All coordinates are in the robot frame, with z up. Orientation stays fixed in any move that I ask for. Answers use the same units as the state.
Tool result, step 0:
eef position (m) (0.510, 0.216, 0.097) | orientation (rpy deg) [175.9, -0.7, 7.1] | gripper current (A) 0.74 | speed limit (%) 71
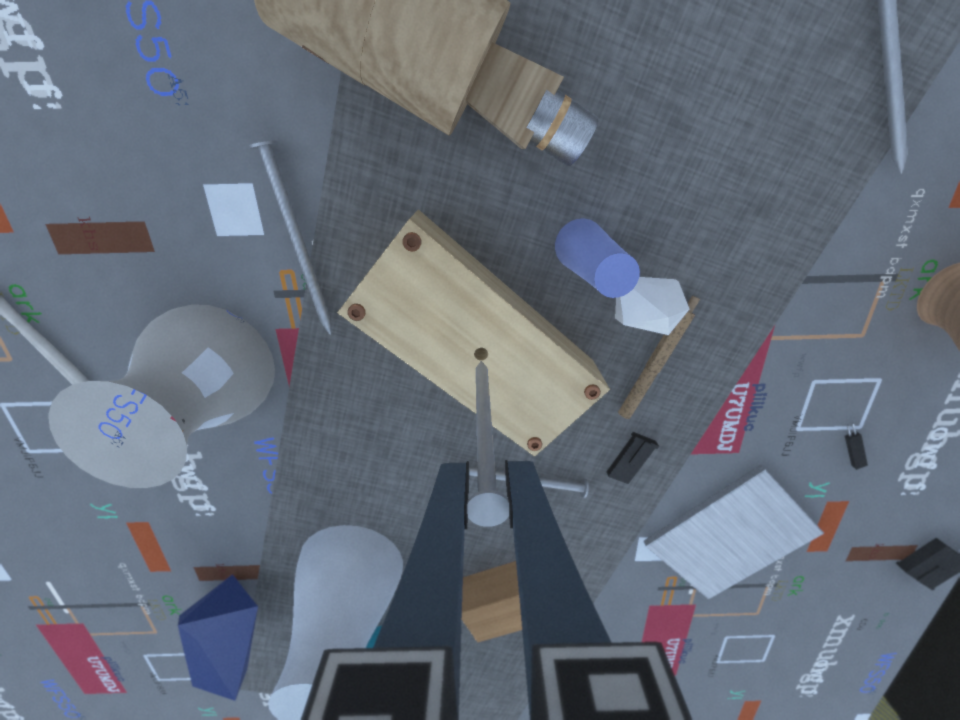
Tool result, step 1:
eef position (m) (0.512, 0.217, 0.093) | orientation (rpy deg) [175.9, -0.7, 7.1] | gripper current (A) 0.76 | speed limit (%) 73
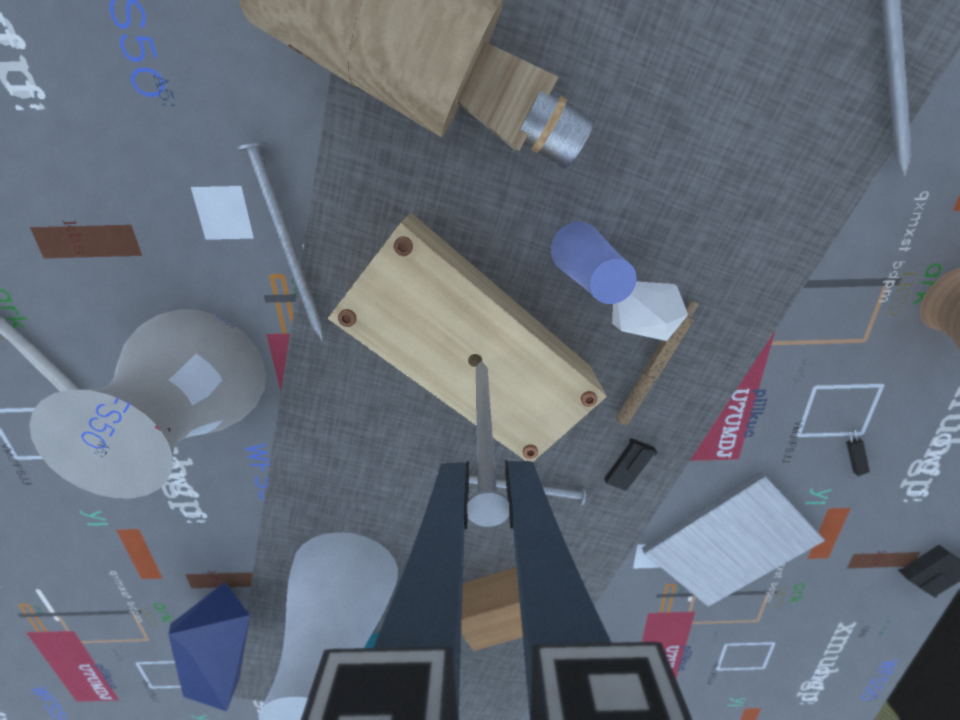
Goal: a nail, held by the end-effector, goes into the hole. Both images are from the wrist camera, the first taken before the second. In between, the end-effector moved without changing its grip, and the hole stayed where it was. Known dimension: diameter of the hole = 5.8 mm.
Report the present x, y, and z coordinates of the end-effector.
(0.512, 0.217, 0.093)
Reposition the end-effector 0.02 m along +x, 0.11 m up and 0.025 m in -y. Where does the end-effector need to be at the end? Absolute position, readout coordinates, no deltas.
(0.532, 0.192, 0.203)
